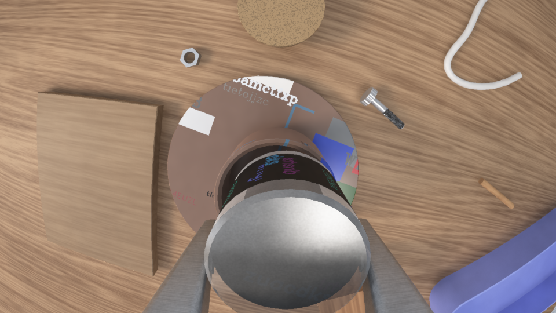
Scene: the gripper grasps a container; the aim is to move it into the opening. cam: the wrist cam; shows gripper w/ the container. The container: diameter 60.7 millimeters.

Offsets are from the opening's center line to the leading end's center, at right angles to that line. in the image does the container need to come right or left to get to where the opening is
left
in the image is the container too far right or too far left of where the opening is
too far right
